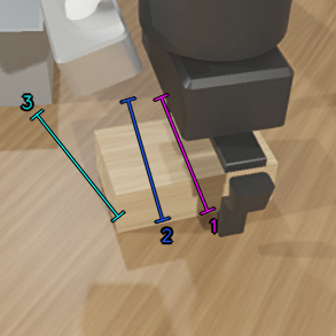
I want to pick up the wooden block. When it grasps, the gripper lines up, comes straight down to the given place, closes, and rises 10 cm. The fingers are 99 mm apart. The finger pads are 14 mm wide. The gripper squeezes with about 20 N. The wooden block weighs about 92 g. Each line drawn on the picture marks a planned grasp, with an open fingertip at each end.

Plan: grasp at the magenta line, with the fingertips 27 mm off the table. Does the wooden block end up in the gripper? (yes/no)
yes
